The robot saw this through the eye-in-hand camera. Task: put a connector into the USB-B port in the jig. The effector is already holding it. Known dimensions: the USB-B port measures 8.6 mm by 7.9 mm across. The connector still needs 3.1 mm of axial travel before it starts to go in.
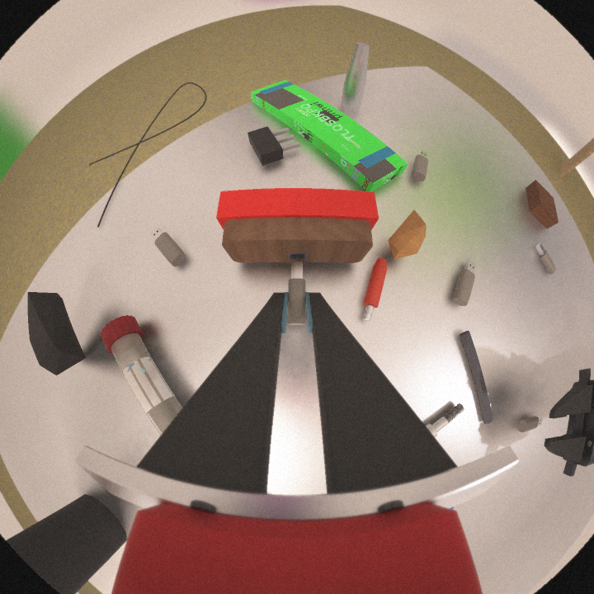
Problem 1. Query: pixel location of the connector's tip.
(297,263)
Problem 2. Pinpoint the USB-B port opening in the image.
(297,256)
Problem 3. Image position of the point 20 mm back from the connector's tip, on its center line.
(297,293)
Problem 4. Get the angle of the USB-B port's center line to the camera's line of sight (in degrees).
69
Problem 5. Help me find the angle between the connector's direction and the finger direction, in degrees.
56
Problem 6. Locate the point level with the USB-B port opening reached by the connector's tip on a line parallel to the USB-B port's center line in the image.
(297,258)
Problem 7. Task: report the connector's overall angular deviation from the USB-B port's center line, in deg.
0
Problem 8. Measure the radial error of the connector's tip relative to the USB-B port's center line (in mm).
3.9
